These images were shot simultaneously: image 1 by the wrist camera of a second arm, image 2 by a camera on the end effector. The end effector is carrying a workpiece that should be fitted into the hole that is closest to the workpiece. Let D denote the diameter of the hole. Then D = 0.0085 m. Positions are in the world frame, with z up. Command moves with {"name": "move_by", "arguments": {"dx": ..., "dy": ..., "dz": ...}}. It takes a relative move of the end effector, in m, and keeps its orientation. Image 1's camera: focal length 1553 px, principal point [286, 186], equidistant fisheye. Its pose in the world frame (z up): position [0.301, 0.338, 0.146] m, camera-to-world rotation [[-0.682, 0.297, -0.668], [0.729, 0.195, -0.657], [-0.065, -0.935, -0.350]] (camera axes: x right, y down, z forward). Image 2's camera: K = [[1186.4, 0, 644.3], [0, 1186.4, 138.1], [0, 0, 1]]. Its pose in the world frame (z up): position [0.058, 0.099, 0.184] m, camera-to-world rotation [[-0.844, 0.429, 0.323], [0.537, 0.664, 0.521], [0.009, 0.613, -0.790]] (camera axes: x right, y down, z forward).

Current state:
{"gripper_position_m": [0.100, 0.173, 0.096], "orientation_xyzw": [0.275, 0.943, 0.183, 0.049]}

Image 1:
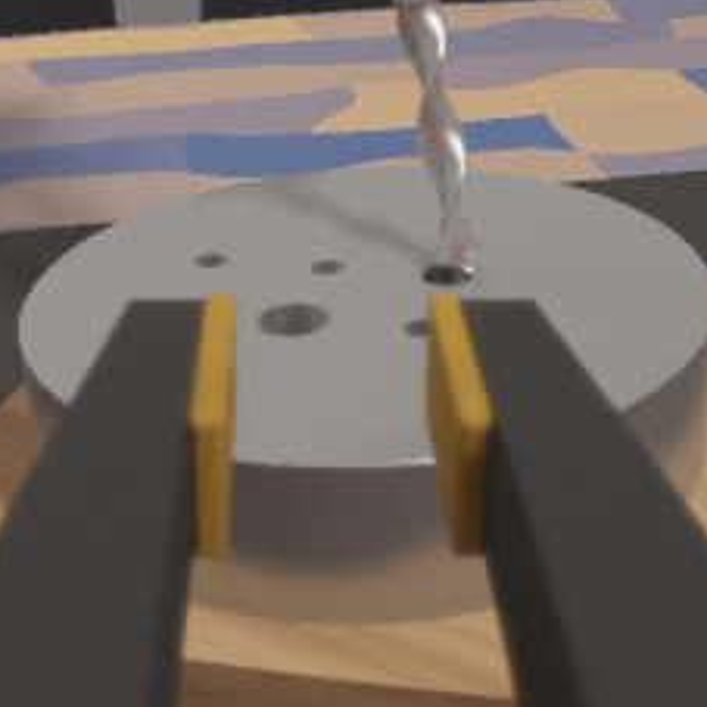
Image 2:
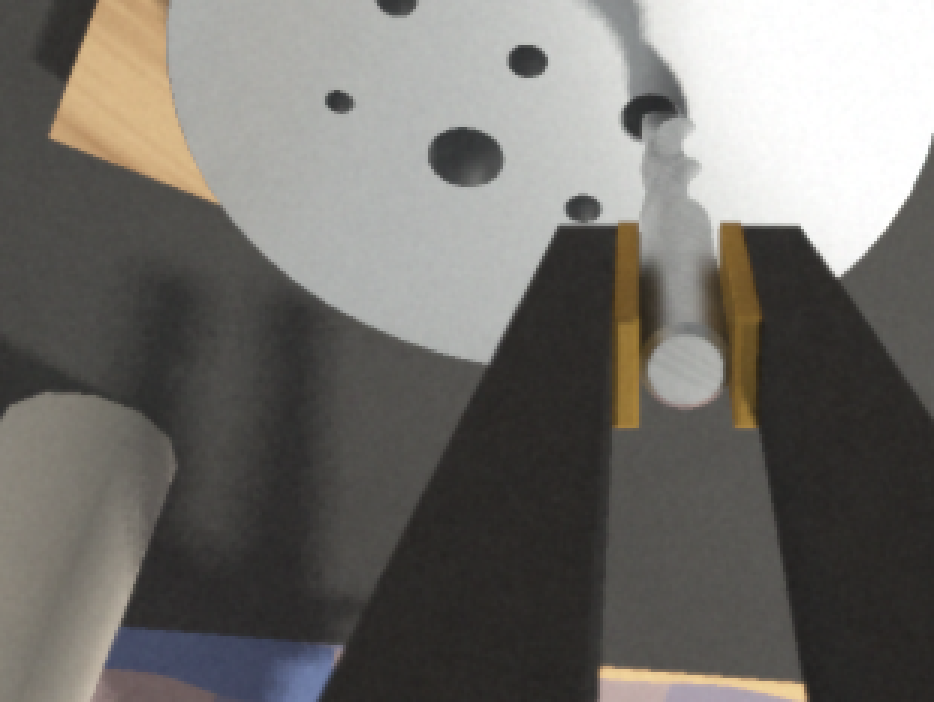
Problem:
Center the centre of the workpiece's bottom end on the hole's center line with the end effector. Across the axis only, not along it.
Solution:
{"name": "move_by", "arguments": {"dx": 0.002, "dy": -0.001, "dz": 0.000}}
